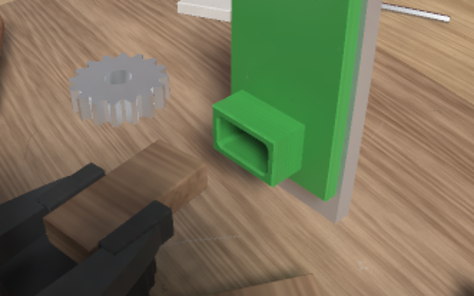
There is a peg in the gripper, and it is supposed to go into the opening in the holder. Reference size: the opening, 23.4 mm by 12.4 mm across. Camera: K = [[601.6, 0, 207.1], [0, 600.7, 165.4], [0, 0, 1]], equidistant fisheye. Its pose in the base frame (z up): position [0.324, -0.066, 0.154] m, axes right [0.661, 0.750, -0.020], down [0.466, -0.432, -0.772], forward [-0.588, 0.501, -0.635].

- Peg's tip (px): (182, 163)
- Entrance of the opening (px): (241, 146)
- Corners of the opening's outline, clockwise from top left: (217, 116), (267, 146), (265, 176), (218, 145)
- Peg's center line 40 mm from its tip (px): (90, 230)
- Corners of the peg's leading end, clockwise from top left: (157, 138), (206, 163), (207, 188), (160, 163)
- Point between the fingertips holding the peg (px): (131, 197)
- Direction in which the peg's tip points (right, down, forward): [0.65, -0.49, 0.58]
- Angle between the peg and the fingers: 0°
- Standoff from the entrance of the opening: 20.6 mm
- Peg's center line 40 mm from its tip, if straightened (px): (78, 221)
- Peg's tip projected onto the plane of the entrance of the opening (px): (228, 137)
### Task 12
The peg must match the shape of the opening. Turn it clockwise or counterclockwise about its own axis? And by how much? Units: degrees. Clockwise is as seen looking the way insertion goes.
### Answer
Clockwise, 2°
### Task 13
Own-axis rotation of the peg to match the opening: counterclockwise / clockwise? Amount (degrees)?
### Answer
Clockwise, 2°
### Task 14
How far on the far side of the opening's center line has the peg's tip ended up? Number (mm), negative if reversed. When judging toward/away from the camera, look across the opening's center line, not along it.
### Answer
+4.2
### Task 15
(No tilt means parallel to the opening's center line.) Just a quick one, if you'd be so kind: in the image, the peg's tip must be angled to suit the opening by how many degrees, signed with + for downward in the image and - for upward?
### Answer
+6°
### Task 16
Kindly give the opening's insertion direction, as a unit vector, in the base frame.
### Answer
[0.00, 1.00, 0.00]
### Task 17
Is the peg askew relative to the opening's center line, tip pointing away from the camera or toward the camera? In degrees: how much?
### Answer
Away, 6°
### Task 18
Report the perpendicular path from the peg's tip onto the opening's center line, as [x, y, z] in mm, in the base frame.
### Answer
[6.3, 0.0, -0.1]
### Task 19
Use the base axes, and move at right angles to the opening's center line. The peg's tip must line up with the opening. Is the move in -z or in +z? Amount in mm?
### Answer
-z, 0.1 mm
